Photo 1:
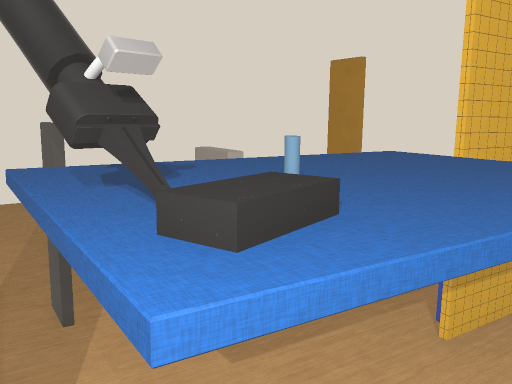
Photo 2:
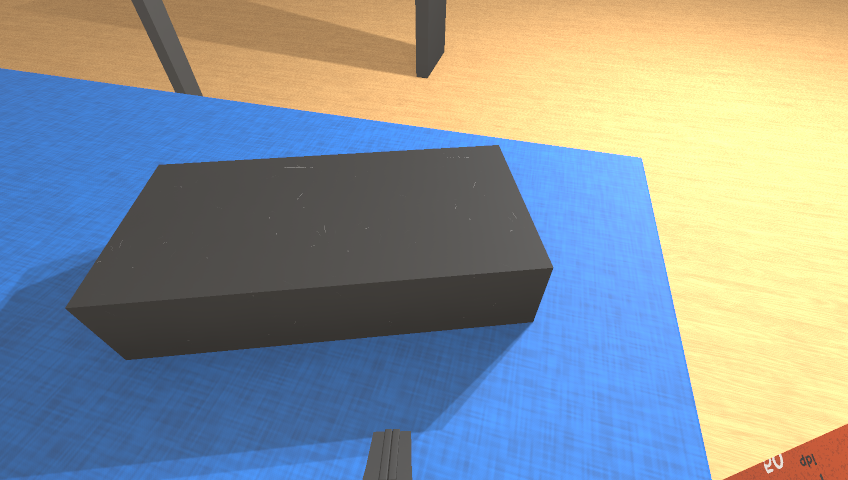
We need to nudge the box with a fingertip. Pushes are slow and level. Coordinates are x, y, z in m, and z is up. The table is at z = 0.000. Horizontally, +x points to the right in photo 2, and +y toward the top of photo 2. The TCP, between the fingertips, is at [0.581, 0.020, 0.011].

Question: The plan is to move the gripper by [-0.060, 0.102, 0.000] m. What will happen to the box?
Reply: It slides, and turns clockwise by about 30° (seen from above).

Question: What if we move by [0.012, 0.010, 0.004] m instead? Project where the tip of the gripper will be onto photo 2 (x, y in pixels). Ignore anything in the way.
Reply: [427, 411]

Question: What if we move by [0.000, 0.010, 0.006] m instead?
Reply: [393, 408]

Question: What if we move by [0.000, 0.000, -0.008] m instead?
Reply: [394, 452]
